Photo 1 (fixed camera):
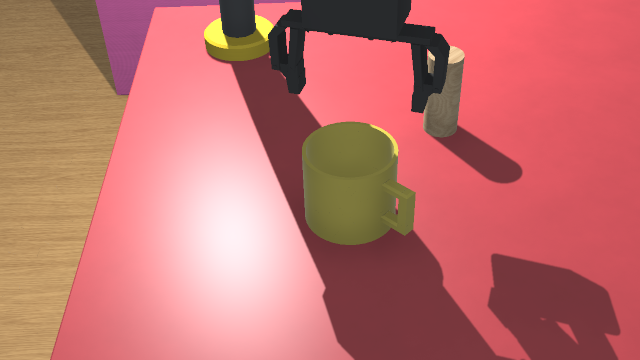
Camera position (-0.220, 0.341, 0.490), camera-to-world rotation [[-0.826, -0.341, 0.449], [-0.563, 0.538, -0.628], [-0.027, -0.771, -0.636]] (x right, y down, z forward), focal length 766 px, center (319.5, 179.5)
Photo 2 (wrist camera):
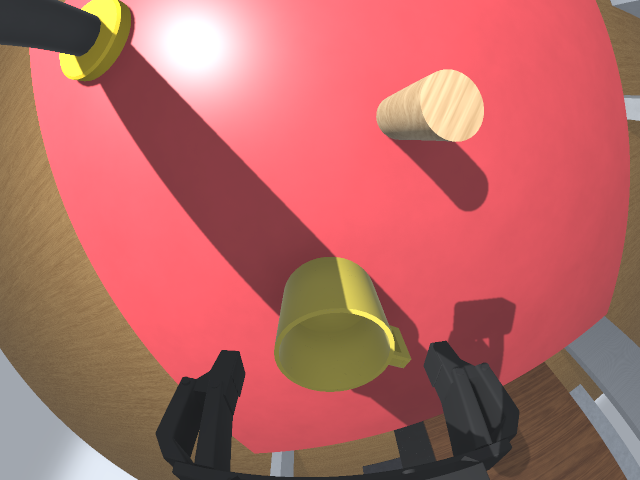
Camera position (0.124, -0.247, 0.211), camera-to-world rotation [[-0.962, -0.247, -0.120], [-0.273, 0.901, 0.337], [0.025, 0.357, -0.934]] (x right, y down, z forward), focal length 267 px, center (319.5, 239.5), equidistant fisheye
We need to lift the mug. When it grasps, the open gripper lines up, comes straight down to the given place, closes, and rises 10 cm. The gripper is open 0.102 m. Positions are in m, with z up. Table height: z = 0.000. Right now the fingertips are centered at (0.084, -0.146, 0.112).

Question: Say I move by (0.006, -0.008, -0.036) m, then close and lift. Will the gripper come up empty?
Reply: Yes

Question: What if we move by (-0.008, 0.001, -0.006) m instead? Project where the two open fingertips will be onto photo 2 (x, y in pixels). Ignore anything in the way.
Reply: (258, 360) and (433, 350)

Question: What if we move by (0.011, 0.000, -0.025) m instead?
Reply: (233, 329) and (398, 325)

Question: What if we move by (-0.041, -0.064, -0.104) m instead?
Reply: (335, 217) and (451, 216)

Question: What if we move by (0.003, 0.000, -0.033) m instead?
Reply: (248, 325) and (406, 320)
